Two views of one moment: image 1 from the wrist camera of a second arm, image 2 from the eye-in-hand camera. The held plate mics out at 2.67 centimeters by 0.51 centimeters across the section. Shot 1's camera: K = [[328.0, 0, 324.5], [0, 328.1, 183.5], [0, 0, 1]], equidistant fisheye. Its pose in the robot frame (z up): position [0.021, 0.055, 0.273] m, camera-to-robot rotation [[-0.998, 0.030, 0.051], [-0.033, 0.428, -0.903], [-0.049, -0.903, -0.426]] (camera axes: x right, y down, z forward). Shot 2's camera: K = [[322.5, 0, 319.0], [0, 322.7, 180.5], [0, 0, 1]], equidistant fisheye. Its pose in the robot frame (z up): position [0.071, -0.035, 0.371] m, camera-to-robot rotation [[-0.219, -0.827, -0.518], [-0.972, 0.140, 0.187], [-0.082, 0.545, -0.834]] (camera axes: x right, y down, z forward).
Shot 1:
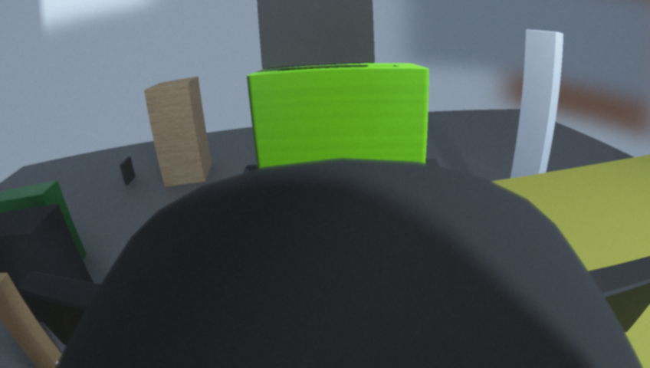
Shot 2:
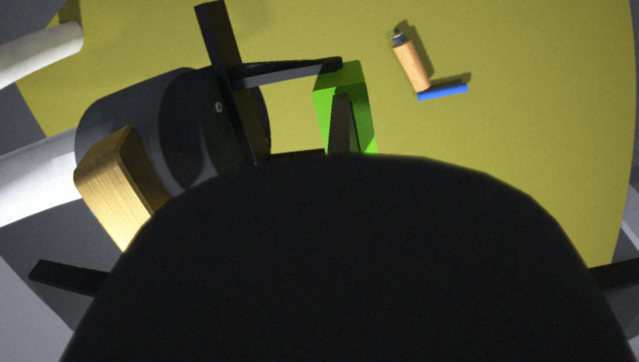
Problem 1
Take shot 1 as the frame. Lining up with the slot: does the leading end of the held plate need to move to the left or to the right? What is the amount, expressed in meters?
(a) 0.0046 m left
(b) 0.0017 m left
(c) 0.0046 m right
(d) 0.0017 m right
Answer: c
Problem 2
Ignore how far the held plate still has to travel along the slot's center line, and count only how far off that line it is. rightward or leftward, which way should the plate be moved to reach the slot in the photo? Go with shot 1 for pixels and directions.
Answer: rightward
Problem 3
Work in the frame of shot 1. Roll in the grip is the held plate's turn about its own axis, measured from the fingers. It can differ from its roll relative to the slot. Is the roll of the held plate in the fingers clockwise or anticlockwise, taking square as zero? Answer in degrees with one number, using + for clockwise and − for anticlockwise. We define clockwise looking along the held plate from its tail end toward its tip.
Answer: -9
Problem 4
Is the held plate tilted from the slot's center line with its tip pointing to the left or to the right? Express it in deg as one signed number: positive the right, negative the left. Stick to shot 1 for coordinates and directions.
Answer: 0
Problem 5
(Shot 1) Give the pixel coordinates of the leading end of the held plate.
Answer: (318, 64)
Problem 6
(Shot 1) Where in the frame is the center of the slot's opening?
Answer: (337, 66)
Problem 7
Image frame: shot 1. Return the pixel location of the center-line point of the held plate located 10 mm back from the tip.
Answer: (316, 23)
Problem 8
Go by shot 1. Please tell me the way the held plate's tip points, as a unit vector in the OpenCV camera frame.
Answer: [0.05, 0.91, 0.41]
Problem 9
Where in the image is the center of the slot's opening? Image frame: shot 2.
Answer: (349, 139)
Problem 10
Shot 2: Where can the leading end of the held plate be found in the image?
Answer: (347, 128)
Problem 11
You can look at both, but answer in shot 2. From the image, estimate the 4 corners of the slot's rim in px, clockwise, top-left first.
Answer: (332, 105), (350, 101), (363, 170), (347, 173)
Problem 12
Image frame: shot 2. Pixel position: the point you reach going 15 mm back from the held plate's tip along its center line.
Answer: (347, 148)
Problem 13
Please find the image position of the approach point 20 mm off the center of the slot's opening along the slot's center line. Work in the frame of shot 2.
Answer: (349, 167)
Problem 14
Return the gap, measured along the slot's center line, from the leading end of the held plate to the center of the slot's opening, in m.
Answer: 0.0007 m
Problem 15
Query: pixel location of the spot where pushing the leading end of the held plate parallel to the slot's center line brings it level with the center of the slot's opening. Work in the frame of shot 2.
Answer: (347, 128)
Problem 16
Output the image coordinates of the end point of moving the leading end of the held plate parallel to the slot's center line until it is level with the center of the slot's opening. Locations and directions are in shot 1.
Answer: (318, 67)
